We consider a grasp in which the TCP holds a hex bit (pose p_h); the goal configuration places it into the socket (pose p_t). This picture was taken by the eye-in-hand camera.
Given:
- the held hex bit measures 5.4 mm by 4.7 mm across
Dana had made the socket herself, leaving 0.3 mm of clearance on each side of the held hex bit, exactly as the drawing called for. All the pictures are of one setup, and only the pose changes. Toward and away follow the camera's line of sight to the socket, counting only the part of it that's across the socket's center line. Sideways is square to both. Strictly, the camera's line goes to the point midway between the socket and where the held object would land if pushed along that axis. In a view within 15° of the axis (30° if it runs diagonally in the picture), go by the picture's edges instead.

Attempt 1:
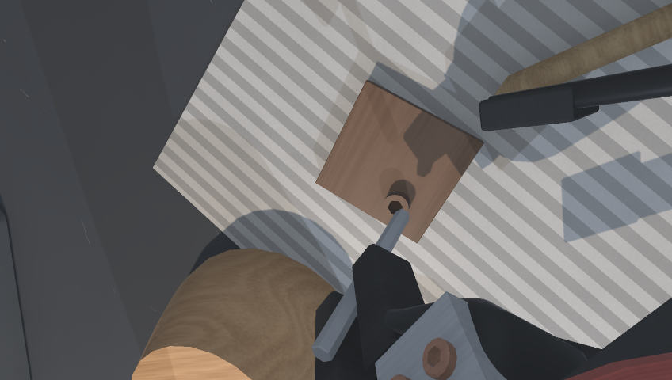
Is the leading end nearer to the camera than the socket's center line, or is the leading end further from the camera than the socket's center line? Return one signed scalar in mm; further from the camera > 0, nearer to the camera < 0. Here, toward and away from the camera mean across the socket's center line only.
-2.3
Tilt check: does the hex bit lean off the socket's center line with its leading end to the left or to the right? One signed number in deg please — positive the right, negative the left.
+4.2
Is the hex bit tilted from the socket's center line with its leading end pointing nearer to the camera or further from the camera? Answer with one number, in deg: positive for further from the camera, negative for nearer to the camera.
-17.0
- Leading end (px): (402, 214)

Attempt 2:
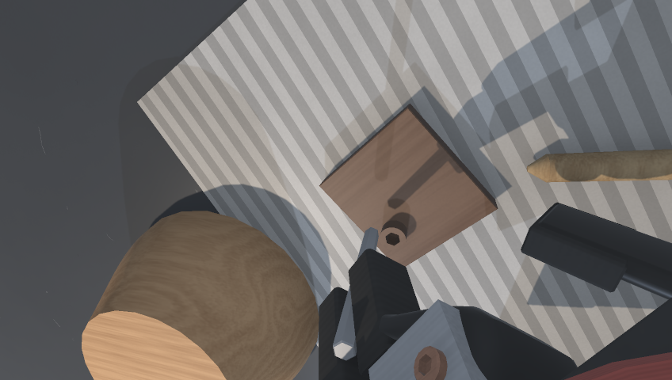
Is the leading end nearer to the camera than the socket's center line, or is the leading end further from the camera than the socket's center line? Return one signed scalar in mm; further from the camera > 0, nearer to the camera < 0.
-2.9
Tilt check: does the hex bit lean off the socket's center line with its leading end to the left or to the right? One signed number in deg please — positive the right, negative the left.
-3.1
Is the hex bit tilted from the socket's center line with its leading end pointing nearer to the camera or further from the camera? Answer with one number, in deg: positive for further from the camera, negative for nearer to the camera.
+6.0
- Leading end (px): (372, 233)

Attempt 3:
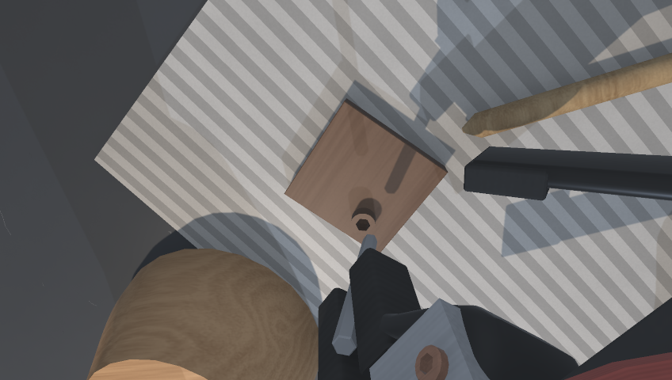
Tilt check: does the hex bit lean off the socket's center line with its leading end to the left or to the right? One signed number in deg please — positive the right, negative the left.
+3.8
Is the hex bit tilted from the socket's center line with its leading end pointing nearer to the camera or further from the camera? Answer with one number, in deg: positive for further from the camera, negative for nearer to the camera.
+6.2
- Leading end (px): (370, 240)

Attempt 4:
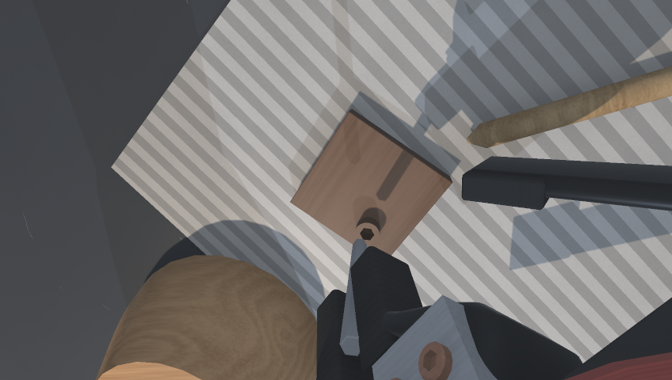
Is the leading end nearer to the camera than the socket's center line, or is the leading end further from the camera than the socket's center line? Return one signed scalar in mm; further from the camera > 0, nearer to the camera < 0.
-0.7
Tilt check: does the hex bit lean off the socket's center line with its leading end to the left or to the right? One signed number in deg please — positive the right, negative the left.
-3.5
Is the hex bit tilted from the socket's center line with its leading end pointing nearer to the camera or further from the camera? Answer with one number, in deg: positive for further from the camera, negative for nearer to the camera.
+7.3
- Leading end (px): (359, 244)

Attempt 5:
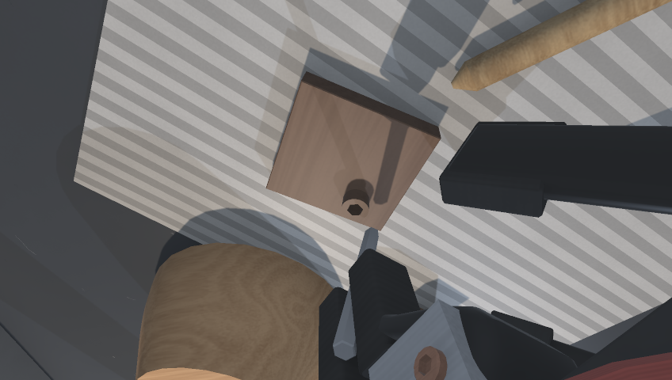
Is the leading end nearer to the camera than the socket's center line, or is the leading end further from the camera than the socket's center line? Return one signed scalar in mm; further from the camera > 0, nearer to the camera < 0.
+7.5
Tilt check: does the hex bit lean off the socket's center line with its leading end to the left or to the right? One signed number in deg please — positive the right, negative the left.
+4.8
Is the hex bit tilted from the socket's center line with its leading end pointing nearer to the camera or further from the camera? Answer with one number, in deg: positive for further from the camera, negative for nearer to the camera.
+18.4
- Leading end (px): (372, 233)

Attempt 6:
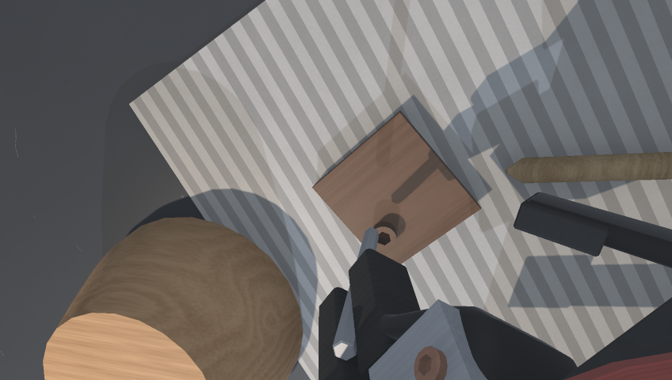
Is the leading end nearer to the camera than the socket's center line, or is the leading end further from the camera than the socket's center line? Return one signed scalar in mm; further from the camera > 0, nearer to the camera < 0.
-5.0
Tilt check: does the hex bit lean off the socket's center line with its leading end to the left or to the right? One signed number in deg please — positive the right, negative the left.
+0.3
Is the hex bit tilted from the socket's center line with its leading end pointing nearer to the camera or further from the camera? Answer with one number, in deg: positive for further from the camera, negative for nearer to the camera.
-2.2
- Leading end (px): (372, 233)

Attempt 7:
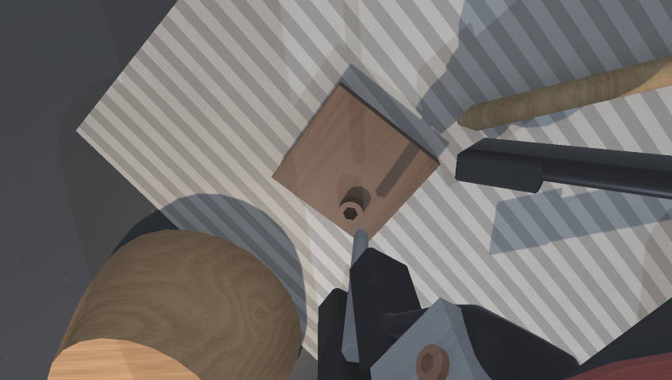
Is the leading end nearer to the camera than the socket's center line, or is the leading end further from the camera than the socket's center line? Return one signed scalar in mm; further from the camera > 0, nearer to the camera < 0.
+3.4
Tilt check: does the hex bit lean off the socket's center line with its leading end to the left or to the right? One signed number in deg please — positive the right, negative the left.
-1.5
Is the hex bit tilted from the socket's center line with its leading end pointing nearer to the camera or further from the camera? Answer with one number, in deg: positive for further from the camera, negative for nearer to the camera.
+3.5
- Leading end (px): (361, 234)
